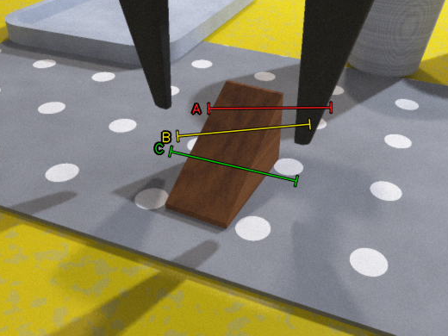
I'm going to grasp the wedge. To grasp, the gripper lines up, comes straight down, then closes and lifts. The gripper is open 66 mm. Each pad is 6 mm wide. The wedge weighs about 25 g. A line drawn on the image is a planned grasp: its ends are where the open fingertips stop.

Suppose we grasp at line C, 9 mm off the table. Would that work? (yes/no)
yes
